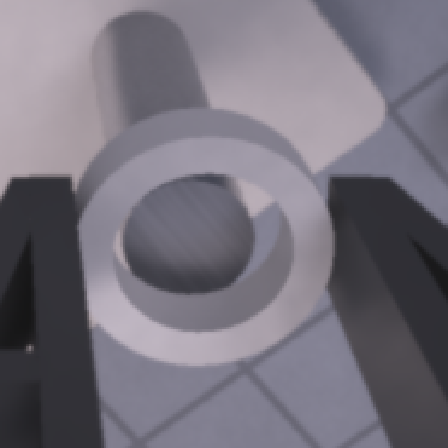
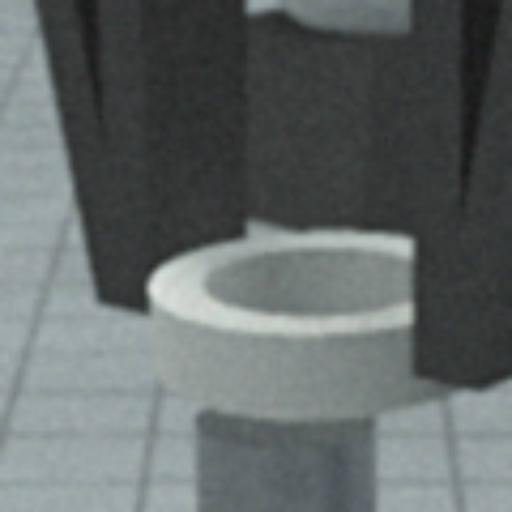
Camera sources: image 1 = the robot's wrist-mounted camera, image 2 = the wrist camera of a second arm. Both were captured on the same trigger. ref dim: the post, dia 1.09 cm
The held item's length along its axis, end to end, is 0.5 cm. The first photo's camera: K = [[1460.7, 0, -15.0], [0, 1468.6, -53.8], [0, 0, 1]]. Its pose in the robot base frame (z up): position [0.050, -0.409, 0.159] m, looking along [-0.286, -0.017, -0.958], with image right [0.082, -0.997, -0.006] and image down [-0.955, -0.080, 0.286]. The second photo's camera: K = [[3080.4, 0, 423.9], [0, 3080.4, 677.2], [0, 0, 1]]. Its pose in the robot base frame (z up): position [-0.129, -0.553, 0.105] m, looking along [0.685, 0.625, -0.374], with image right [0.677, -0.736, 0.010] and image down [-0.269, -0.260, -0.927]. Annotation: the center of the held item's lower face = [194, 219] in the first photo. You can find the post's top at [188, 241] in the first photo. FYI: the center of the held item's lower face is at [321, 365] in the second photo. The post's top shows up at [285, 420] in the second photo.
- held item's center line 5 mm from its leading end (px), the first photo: [203, 253]
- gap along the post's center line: 3 mm
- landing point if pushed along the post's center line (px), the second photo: [321, 408]
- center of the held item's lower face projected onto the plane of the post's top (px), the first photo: [190, 204]
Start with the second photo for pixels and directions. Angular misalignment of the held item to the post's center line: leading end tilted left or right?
right
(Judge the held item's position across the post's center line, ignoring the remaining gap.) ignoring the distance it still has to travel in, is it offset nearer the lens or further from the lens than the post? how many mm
further from the lens, 3 mm
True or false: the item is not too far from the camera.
False
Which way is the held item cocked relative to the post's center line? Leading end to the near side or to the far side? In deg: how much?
far side, 3°
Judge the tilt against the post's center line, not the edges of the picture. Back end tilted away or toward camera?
toward
